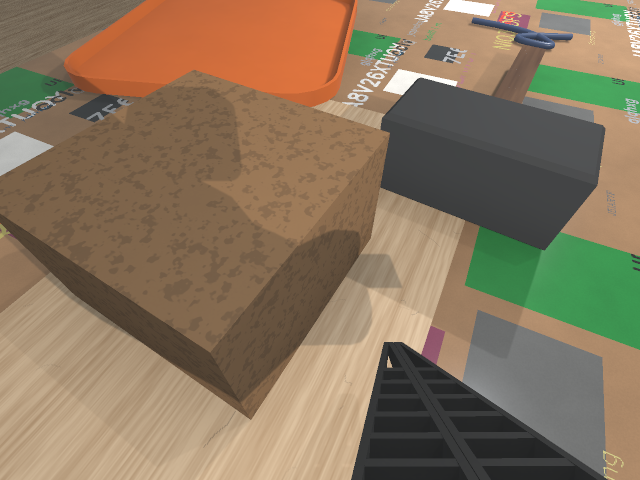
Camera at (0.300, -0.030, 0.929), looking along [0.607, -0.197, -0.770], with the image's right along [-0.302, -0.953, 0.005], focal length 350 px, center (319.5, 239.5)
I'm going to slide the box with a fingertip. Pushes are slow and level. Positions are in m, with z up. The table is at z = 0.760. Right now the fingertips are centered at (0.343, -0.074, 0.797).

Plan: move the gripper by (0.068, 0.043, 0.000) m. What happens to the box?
It slides along with almost no turn.

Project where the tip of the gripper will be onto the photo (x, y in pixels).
(251, 244)

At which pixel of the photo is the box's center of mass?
(218, 221)

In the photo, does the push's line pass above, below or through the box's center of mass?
Through it
